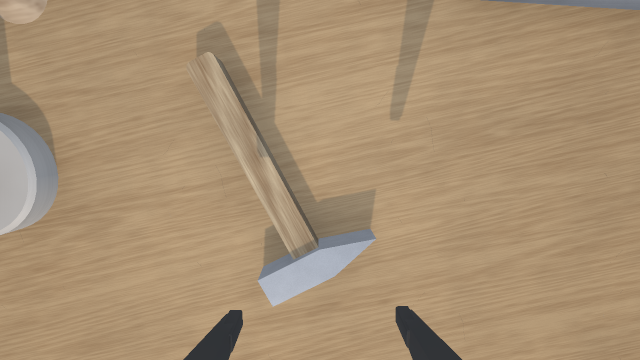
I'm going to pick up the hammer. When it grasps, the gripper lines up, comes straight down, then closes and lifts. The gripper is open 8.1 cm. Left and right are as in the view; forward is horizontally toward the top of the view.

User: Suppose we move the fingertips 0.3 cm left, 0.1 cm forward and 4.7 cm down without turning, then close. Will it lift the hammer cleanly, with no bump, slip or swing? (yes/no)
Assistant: no

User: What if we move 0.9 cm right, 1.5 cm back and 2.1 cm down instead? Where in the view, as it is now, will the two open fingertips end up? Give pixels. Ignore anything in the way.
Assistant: (267, 319) and (399, 316)

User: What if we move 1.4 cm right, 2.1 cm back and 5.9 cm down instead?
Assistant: (283, 294) and (392, 291)

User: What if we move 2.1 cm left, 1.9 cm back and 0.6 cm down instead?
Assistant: (208, 341) and (353, 338)
